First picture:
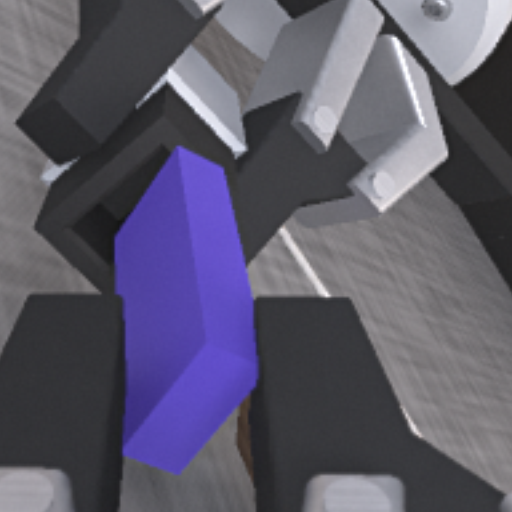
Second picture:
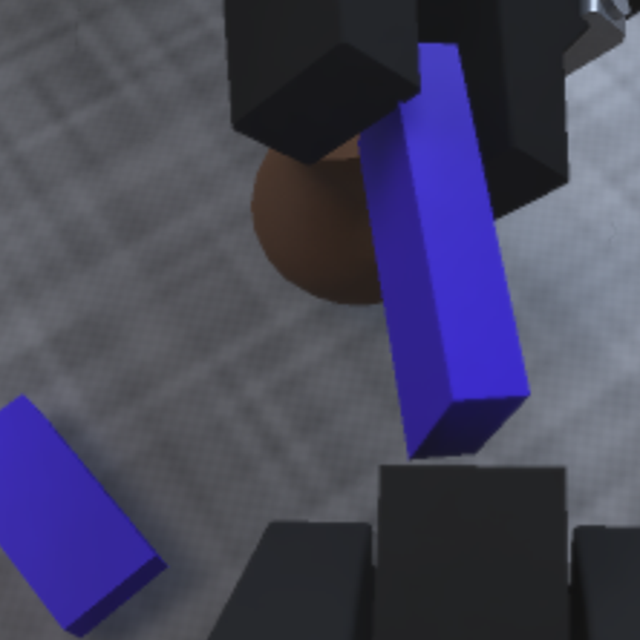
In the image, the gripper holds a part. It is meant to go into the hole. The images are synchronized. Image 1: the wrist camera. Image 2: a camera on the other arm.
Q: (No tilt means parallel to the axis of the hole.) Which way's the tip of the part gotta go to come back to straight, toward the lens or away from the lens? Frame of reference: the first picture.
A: Away

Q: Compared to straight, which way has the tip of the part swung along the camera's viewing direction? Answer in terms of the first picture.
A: Toward the camera
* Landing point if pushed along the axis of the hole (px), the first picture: (168, 190)
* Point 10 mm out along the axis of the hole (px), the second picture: (473, 393)

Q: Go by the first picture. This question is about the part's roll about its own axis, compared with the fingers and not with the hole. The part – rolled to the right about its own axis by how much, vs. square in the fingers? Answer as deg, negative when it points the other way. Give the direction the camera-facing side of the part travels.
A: 31

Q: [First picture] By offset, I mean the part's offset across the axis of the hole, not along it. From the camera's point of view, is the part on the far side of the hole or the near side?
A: The near side

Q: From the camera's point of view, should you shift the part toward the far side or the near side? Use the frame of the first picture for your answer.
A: The far side
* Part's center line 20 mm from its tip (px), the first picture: (178, 298)

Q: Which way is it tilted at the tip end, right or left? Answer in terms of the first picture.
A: left

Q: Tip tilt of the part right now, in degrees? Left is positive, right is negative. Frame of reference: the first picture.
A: +6°

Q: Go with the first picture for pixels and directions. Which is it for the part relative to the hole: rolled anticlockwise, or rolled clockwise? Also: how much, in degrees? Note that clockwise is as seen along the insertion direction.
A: Anticlockwise, 17 deg

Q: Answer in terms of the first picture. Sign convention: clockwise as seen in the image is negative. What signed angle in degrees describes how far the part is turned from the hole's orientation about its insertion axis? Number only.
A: 17
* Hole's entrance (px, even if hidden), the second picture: (472, 492)
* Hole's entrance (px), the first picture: (134, 211)

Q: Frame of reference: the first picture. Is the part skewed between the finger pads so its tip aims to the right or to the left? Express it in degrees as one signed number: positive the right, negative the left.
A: -5
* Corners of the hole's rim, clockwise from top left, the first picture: (69, 229), (161, 151), (202, 193), (109, 269)
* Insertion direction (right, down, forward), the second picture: [-0.02, 0.96, -0.29]
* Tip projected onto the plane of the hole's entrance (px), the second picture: (464, 481)
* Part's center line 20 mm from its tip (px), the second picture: (430, 240)
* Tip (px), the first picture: (167, 203)
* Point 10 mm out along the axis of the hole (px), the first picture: (130, 242)
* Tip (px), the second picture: (465, 429)

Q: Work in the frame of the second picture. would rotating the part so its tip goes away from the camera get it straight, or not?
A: yes

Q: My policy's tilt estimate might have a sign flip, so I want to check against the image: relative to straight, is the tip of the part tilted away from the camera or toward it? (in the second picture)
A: The tip is tilted toward the camera.
